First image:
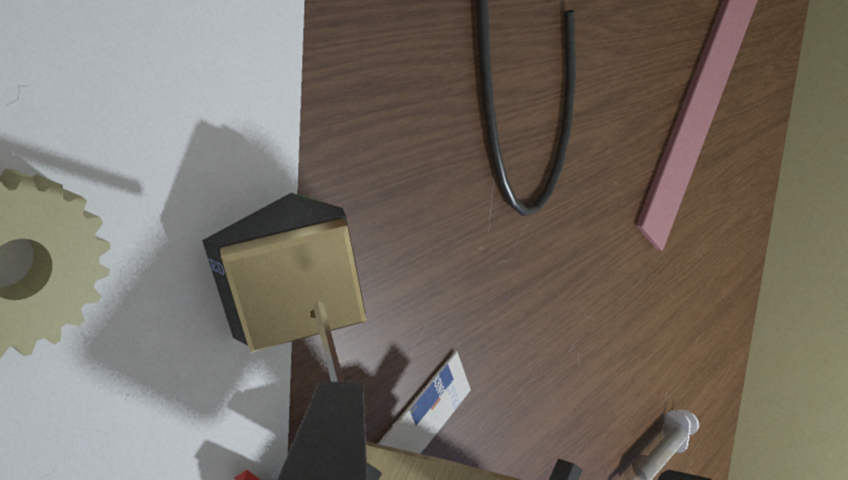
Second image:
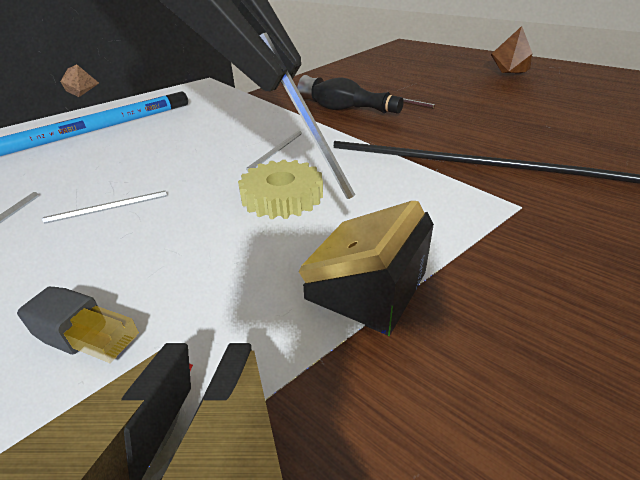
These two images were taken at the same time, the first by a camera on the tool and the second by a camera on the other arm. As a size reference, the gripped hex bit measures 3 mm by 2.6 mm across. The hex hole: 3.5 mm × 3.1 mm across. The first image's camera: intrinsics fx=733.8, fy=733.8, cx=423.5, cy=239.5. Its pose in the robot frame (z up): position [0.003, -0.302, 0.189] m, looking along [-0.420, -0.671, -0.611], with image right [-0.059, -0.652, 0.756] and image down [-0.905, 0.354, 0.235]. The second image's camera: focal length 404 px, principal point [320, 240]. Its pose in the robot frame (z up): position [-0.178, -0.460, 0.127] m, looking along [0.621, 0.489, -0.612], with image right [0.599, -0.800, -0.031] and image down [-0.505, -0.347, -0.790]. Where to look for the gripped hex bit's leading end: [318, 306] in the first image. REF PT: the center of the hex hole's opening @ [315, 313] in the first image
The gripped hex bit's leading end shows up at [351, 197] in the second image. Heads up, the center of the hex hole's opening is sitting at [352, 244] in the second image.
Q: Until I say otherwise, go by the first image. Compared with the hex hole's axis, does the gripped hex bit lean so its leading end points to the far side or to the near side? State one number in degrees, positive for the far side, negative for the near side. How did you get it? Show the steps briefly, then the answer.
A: If it were straight, the gripped hex bit would be seen about 33° from end-on
It's seen about 30° from end-on
Its back end leans 33 - 30 = 3° to the near side, so its leading end points to the far side
Final answer: 3
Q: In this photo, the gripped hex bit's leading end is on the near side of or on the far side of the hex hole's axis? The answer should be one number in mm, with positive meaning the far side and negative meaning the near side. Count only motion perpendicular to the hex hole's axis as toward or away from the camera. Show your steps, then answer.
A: The first image: leading end at [318, 306], hex hole at [315, 313]
The second image: leading end at [351, 197], hex hole at [352, 244]
Let g be the gap along the axis, d the offset away from the first image's camera, and s the offset to the right in the first image
s ≈ 1.3 mm
In the first image it looks -1.7 mm out along the axis: 0.55 g + 0.84 d = -1.7
In the second image it looks 12.8 mm out along the axis: 0.95 g - 0.25 d - 0.21 s = 12.8
Solving: g = 11.3 mm, d = -9.4 mm
Final answer: -9.4
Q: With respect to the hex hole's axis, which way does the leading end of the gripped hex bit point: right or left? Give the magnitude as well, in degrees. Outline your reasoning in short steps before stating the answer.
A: Leading end at [318, 306]
30 mm back along its center line: [336, 374]
If it were straight, that would be at [339, 378]
The difference has a component of 2.6 px left
At about 4.72 px/mm, that's 2.6 / 4.72 = 0.6 mm
Its back end leans asin(0.6 / 30) = 1° that way, so its leading end points right
Final answer: right, 1 degree
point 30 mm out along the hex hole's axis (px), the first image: [334, 381]
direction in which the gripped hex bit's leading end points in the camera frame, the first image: [-0.25, -0.41, 0.88]
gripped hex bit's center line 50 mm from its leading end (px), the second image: [266, 42]
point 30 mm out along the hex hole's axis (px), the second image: [301, 157]
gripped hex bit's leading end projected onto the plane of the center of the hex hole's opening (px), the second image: [368, 227]
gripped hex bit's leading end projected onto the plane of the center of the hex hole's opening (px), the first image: [312, 283]
